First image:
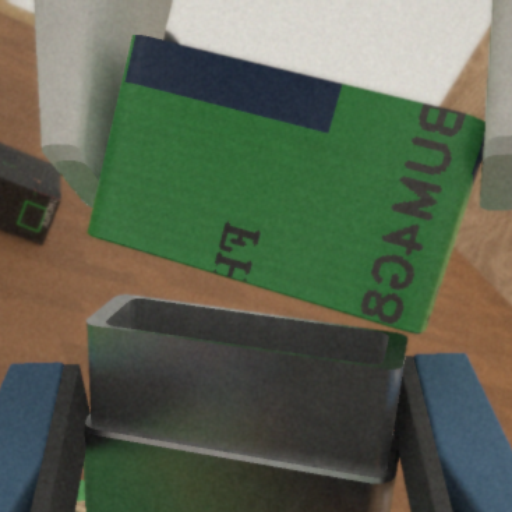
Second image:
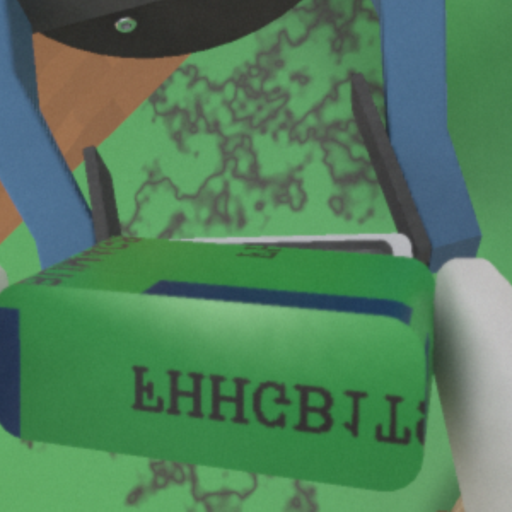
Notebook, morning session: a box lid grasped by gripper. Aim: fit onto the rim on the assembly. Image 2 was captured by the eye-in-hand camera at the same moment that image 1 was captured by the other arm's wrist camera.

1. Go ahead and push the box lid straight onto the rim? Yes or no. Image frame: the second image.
No. Tilt the box lid's back end 9° to the right and 18° toward the top of the picture, pivoting on its leading end. Turn it 5° anticlockwise, as seen from its back end. Move the box lid 3.9 mm toward the top of the picture. Then guide it straight on.
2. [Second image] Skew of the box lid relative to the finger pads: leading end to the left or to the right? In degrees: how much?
Right, 15°
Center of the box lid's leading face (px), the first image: [256, 283]
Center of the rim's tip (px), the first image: [248, 328]
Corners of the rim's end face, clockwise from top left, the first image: [81, 323], [119, 293], [409, 333], [402, 371]
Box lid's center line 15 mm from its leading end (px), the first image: [286, 178]
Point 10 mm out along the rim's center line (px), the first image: [252, 260]
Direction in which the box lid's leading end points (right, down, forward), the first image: [-0.27, 0.94, 0.21]
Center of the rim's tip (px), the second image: [259, 283]
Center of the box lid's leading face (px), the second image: [255, 309]
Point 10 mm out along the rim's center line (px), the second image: [251, 279]
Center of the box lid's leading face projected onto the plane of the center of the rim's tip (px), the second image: [260, 310]
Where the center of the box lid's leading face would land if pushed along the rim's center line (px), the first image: [254, 319]
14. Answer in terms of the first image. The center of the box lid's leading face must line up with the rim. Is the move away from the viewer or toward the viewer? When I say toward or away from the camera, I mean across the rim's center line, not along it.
Toward
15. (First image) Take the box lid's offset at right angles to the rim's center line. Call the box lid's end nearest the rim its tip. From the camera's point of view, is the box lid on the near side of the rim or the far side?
The far side.
